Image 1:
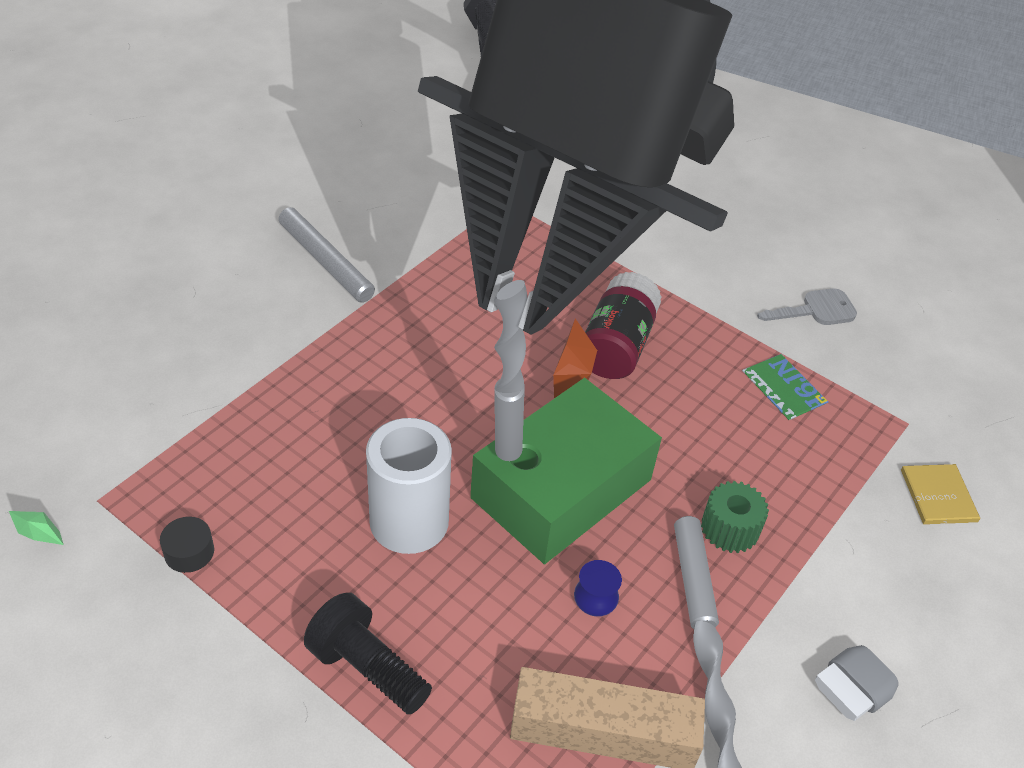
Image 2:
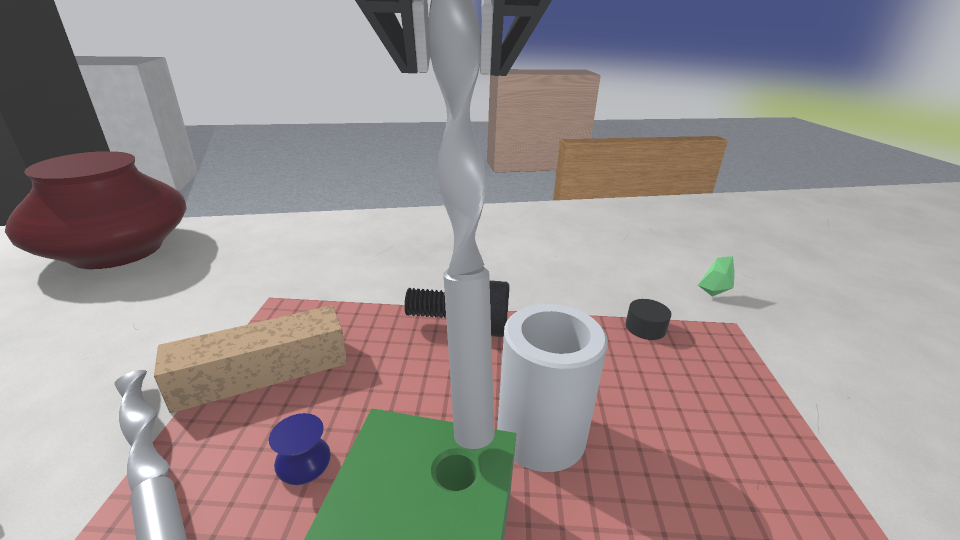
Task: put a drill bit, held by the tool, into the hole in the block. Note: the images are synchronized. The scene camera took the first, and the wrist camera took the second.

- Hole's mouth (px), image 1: [525, 456]
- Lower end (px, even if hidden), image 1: [508, 450]
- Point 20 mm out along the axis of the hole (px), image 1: [528, 429]
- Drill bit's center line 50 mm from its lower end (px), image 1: [509, 395]
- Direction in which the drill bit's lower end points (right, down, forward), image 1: [0.00, 0.52, 0.86]
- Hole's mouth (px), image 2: [456, 469]
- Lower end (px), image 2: [474, 438]
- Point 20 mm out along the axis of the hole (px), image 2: [456, 424]
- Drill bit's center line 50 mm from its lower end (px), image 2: [467, 293]
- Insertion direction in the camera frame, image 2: [-0.03, 0.86, 0.50]
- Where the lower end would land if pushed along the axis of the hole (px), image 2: [473, 452]
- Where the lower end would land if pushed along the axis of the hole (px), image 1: [507, 459]
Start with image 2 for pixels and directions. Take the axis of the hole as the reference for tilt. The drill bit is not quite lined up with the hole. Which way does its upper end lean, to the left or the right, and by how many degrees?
To the left, 3.7°
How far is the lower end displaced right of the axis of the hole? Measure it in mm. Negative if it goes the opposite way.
+5.6
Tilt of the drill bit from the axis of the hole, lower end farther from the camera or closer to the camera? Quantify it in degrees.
Closer, 11.0°
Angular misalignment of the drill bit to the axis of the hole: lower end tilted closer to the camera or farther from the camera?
Closer
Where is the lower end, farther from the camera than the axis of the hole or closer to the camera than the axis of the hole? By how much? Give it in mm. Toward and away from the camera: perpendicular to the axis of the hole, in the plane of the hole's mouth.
Farther, 6.3 mm
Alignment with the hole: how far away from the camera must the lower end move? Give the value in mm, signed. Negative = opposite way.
-6.3
